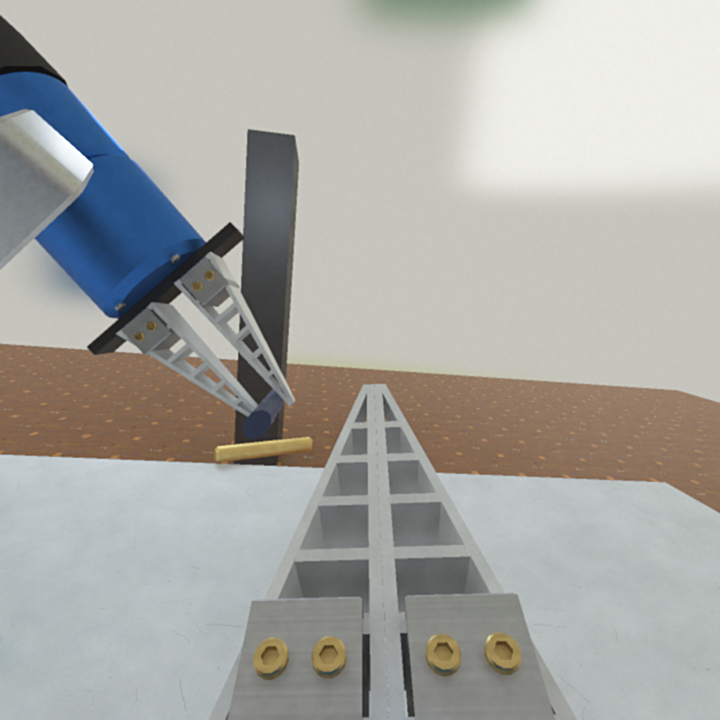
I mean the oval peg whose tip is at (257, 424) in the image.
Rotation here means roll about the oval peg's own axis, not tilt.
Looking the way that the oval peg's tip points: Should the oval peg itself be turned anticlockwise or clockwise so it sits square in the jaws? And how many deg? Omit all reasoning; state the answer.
Anticlockwise, 8°
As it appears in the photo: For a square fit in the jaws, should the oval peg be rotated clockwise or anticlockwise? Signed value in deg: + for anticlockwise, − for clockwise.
-8
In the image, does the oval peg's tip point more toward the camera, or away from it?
Toward
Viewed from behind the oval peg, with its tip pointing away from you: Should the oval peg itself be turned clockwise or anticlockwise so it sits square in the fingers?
Anticlockwise
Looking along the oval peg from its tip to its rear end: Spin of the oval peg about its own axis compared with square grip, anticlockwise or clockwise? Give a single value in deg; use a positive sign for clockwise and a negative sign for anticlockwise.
-8
